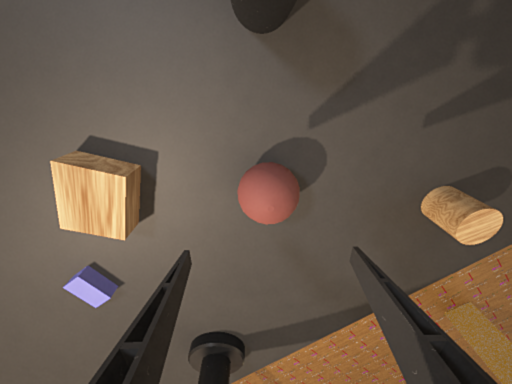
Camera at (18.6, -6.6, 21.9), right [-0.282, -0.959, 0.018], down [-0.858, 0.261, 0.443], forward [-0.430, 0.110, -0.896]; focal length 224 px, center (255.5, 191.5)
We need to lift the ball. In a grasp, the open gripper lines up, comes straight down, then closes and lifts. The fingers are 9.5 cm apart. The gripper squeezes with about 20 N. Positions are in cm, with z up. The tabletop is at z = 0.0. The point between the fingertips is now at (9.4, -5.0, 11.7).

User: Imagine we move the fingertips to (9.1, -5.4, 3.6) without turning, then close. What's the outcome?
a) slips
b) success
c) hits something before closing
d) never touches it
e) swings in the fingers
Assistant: b

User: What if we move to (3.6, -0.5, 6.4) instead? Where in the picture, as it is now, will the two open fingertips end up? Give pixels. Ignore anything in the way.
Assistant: (185, 273) and (286, 271)

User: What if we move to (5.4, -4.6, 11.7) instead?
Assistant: (209, 302) and (350, 299)
